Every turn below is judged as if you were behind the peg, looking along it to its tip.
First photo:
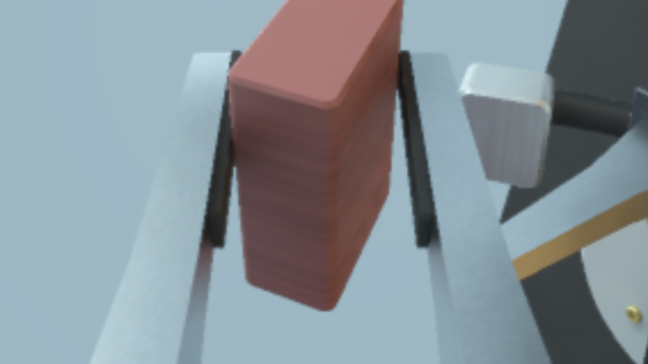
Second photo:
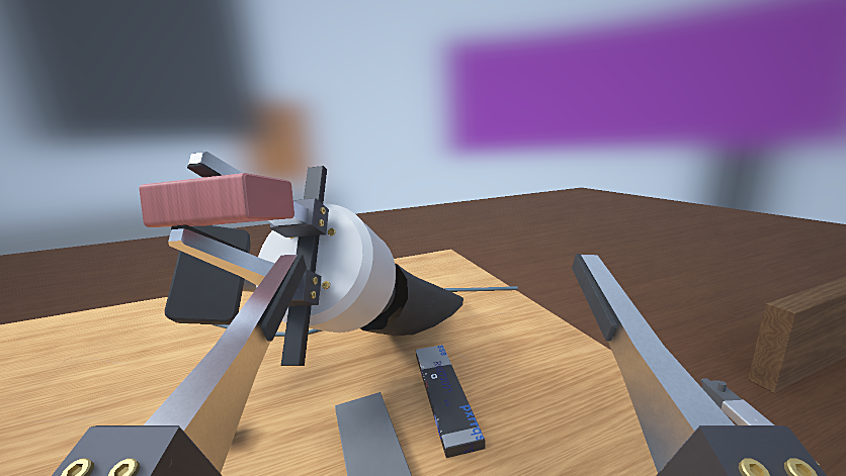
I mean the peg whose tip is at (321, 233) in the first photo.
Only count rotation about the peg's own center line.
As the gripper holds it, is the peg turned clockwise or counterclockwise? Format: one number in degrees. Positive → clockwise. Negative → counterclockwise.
+23

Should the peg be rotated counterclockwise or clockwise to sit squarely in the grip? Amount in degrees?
Counterclockwise, 23 degrees
